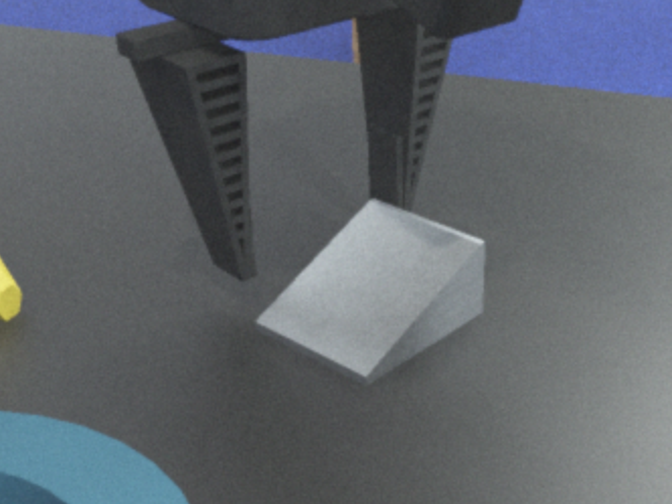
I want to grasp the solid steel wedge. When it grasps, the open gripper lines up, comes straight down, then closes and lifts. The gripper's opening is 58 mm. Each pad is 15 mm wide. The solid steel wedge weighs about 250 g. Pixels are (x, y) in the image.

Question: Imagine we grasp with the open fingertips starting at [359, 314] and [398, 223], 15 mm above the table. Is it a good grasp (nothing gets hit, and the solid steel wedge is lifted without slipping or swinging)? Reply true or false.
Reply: false
